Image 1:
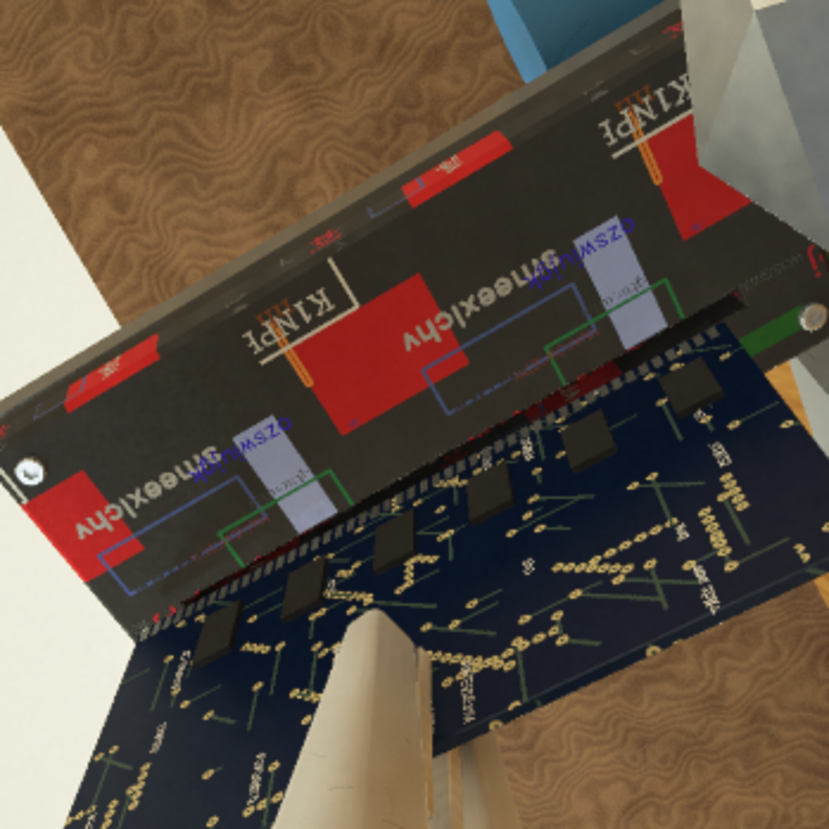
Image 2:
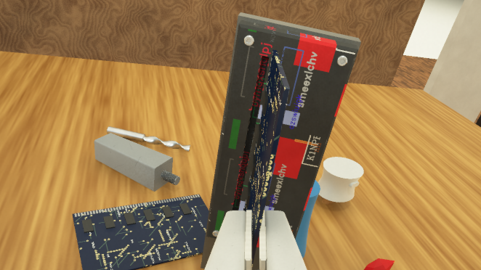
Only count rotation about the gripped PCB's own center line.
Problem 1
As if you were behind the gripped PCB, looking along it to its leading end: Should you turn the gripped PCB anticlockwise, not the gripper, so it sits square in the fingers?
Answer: yes

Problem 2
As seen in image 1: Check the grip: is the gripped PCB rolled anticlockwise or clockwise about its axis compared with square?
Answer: clockwise

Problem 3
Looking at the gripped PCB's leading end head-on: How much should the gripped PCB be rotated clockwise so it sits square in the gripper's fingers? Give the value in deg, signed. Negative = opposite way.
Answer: 9
